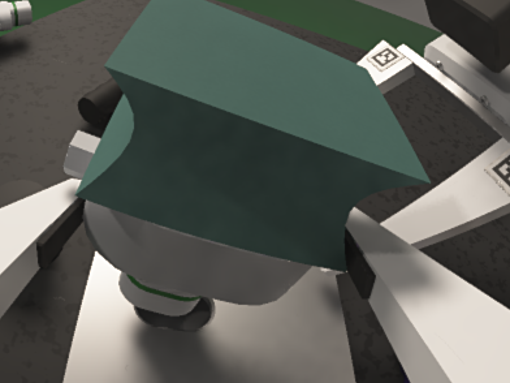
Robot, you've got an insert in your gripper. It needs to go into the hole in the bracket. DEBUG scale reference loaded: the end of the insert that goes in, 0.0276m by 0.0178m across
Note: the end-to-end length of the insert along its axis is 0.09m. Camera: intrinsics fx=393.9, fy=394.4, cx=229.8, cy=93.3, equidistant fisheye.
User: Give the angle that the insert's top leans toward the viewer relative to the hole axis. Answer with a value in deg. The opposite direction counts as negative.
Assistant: -1

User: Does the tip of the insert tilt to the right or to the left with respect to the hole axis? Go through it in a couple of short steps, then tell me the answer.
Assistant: Tip at [157, 290]
50 mm back along its center line: [208, 199]
If it were straight, that would be at [168, 193]
The difference has a component of 40.1 px to the right
At about 4.0 px/mm, that's 40.1 / 4.0 = 10.0 mm
Its top leans asin(10.0 / 50) = 12° that way, so its tip points to the left
Final answer: left

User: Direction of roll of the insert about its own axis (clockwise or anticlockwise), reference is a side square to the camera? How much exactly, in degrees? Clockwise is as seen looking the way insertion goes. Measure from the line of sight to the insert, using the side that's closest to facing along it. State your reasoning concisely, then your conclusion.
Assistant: Across its tip, its midline runs from [120, 279] to [193, 300]
Square to the camera, that would run from [124, 271] to [191, 308]
So it's rolled about 16° anticlockwise
Final answer: anticlockwise, 16 degrees

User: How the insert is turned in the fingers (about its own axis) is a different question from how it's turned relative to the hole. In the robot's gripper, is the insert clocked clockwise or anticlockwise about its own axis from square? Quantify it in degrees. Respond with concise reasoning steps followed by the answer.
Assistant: Across its tip, its midline runs from [120, 279] to [193, 300]
Square in the fingers, that would run from [120, 279] to [193, 300]
So it's rolled about 0°
Final answer: 0 degrees

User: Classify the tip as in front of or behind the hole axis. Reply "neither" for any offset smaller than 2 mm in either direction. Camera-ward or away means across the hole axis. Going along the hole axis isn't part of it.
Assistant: neither

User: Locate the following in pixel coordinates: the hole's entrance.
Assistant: [174, 305]

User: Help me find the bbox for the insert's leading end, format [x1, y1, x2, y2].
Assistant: [119, 265, 193, 316]

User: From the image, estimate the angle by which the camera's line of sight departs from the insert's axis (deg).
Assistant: 32 degrees

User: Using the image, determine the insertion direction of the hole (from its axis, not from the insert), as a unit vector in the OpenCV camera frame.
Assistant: [-0.19, 0.84, 0.51]

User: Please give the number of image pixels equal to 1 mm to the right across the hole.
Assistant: 2.8

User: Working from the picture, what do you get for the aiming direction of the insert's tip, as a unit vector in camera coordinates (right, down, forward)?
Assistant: [-0.38, 0.80, 0.47]

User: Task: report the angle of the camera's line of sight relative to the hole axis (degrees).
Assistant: 27 degrees

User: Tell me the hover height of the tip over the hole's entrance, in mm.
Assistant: 9.9 mm

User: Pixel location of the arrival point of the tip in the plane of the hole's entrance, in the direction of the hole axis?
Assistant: [156, 303]

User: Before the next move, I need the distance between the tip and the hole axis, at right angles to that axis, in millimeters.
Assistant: 6.6 mm
